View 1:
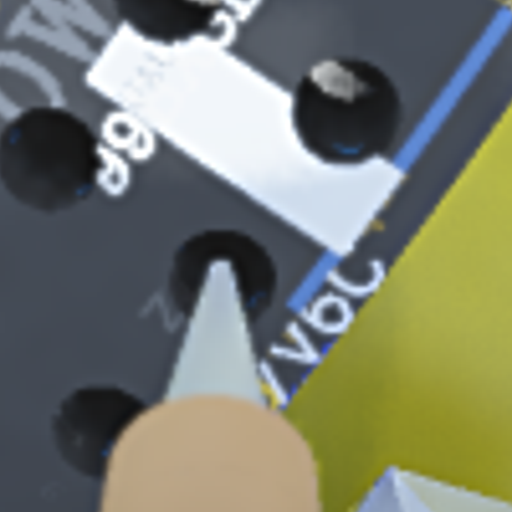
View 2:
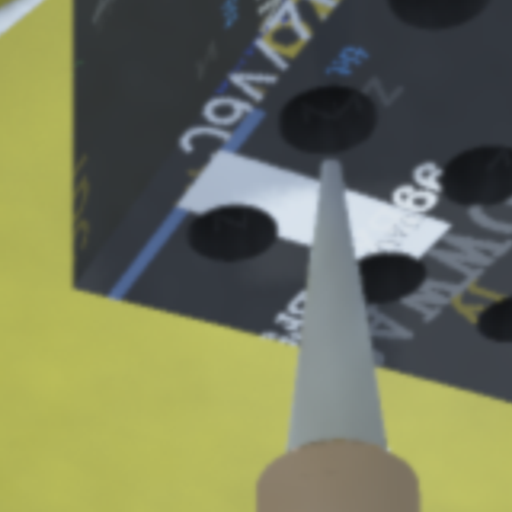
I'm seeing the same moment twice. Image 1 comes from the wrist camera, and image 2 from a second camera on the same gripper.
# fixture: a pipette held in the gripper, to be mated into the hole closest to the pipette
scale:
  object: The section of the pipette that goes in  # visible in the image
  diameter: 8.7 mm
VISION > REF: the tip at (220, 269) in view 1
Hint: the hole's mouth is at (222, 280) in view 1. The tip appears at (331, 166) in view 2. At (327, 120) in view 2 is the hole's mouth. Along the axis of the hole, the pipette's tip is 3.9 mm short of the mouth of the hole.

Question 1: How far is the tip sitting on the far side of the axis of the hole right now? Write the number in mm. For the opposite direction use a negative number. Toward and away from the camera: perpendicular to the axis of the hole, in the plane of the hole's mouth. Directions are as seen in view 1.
-2
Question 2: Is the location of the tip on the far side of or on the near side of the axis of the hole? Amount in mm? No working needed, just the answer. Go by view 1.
near side, 2 mm
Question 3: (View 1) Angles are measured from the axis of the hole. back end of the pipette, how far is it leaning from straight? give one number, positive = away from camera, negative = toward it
+4°
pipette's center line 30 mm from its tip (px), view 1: (214, 430)
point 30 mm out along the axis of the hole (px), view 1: (179, 399)
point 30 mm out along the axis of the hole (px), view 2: (365, 381)
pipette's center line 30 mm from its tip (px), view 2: (336, 417)
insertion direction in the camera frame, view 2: [-0.08, -0.89, 0.45]
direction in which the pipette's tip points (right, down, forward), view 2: [0.01, -0.85, 0.53]
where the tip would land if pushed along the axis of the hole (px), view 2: (326, 136)
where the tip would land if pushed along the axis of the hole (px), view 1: (224, 257)
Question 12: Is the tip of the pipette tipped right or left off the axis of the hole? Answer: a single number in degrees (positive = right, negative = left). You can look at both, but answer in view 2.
5
